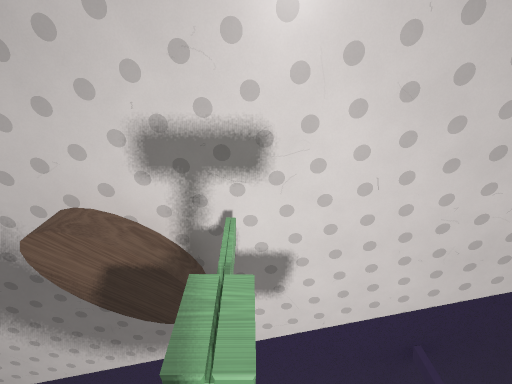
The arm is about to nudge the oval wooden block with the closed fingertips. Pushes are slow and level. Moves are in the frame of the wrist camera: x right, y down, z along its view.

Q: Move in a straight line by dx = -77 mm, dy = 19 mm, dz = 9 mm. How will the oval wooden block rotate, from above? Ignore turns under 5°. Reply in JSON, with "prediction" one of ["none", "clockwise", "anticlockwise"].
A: {"prediction": "anticlockwise"}

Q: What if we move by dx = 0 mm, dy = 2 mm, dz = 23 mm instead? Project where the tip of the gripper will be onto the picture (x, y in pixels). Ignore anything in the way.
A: (234, 228)

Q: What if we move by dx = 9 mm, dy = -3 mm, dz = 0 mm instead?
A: (244, 227)

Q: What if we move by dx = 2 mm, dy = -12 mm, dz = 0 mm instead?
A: (233, 212)

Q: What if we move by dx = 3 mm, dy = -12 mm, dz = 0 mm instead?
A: (235, 213)
